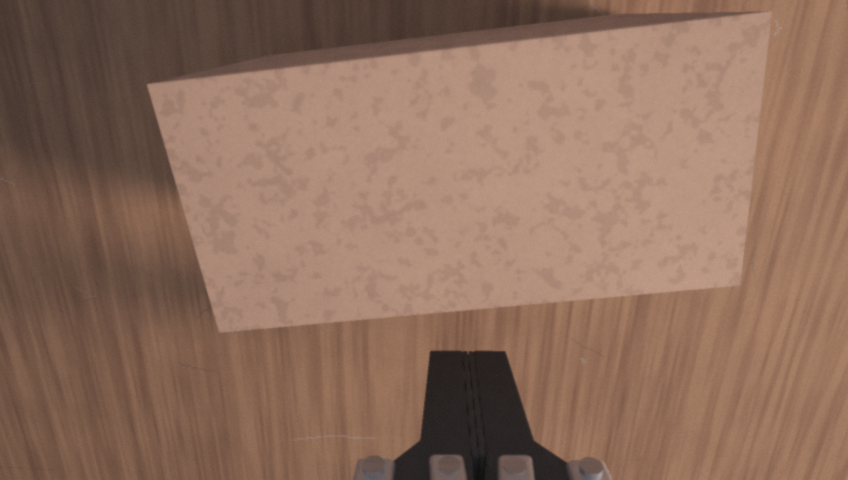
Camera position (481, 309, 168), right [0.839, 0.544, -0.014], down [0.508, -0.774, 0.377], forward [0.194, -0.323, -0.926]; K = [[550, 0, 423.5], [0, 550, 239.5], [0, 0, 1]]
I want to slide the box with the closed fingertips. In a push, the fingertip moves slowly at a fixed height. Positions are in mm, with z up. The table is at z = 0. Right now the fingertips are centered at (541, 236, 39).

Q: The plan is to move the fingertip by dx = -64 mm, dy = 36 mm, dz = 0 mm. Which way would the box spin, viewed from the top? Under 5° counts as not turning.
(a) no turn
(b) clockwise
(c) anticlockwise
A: b

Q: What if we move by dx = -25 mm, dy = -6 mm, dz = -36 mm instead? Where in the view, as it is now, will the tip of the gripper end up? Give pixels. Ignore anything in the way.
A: (388, 288)

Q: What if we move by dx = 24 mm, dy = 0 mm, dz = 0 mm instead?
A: (536, 415)

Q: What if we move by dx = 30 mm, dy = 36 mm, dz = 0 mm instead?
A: (632, 335)

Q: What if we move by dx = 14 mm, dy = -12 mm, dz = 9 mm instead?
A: (485, 447)

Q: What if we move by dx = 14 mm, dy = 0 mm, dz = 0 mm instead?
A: (507, 398)

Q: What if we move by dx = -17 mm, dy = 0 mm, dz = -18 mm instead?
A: (418, 314)
